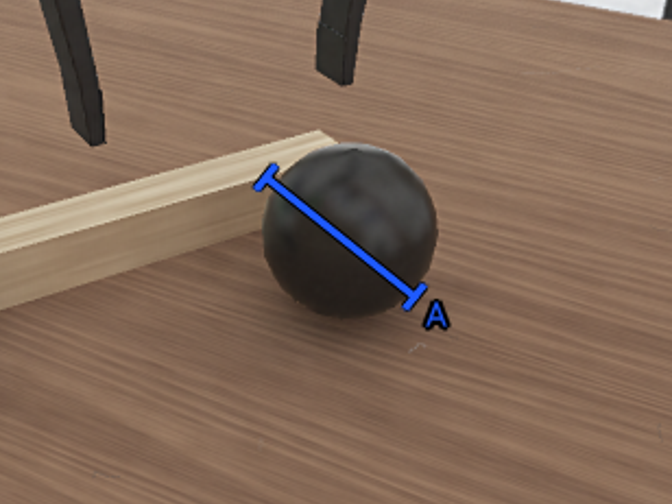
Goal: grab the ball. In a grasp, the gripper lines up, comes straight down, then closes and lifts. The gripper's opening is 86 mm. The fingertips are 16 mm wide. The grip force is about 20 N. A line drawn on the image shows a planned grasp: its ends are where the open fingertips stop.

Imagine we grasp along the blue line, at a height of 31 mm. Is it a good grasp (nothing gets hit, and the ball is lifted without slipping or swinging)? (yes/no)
yes
